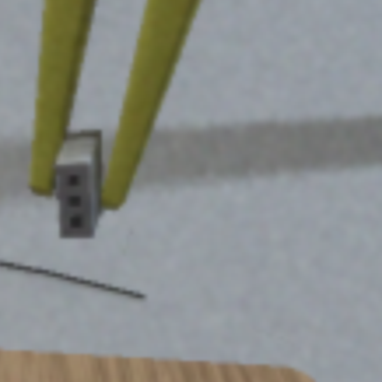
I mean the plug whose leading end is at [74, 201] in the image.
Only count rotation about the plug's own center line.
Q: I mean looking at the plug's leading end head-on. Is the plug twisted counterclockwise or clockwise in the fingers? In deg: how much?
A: counterclockwise, 14°
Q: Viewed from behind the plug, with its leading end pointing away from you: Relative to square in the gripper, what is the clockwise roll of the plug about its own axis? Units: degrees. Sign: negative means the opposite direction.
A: 14
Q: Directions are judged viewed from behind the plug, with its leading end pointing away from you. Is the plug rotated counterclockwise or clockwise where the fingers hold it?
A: clockwise
